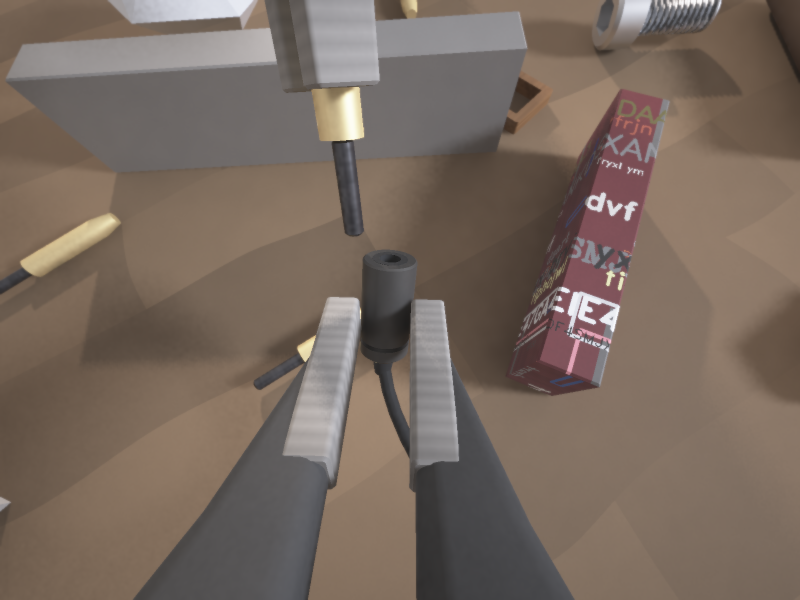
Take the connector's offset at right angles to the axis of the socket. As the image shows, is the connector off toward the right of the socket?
No

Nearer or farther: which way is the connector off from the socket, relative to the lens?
Farther

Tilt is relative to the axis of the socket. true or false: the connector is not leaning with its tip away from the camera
false

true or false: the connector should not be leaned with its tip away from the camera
true

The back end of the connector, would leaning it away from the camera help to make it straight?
Yes

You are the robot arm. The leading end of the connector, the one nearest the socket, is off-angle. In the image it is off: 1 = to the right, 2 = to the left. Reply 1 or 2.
1

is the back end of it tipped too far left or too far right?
left

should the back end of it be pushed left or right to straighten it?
right
